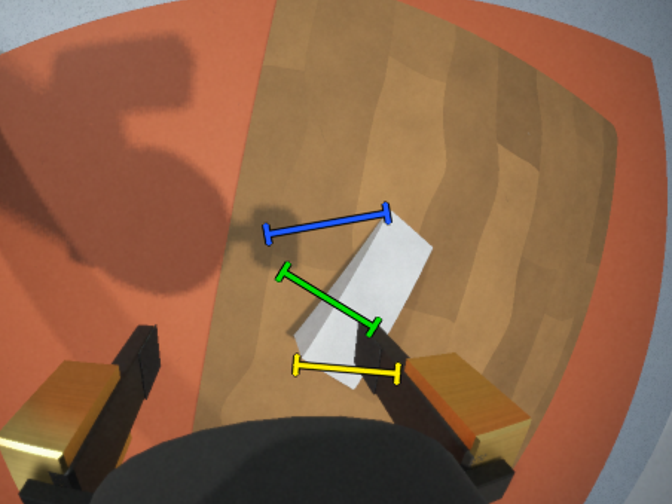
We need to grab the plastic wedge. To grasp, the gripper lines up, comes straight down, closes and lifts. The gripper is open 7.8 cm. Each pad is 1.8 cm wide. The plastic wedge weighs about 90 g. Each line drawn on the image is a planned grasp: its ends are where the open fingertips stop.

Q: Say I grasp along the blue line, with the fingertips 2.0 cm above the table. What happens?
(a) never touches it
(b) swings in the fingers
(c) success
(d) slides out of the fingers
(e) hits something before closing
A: a
